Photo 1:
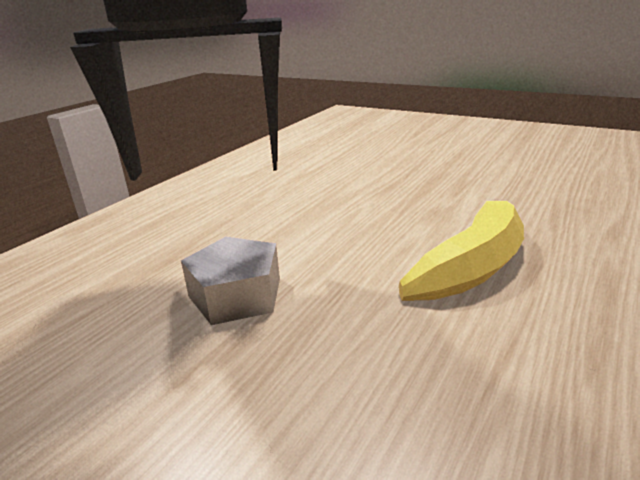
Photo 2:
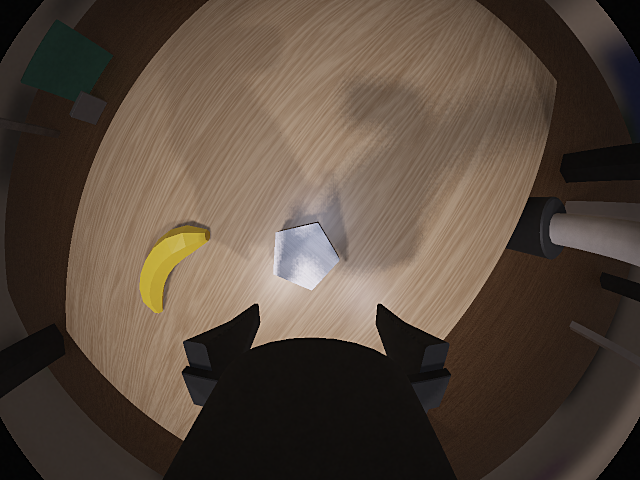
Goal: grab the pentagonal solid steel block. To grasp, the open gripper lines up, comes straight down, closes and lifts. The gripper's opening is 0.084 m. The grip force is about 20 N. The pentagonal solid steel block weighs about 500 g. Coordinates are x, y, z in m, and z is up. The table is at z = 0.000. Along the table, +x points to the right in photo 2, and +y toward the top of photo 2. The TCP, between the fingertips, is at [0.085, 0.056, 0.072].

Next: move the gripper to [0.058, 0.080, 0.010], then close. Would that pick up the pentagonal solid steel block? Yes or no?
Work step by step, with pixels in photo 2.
Open fingertips: [247, 263] and [334, 263]
Their height above the table: 0.010 m
Way in: a finger hits the pentagonal solid steel block at [338, 260].
Answer: No
